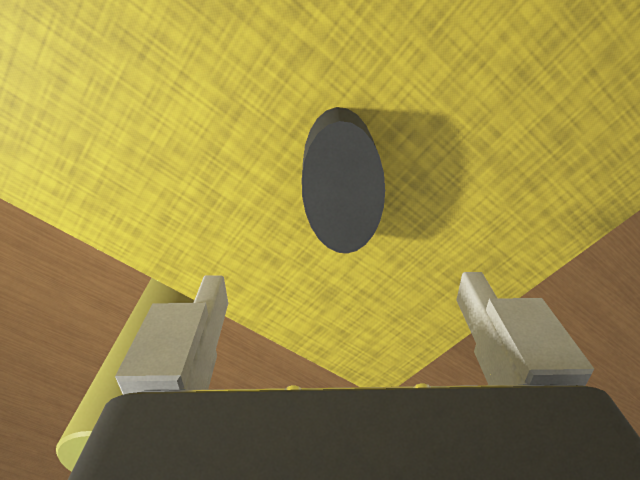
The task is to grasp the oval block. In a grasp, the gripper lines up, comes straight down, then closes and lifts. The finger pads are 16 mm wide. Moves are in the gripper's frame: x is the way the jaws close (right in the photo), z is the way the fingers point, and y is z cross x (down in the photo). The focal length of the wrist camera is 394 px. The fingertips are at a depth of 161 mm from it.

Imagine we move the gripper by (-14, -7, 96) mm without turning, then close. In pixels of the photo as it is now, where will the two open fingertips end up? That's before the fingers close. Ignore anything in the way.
(231, 179) and (388, 177)

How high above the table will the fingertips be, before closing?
11 mm

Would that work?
Yes.

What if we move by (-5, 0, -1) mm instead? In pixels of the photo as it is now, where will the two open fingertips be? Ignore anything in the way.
(213, 291) and (447, 288)

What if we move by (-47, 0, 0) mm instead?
(111, 291) and (345, 288)
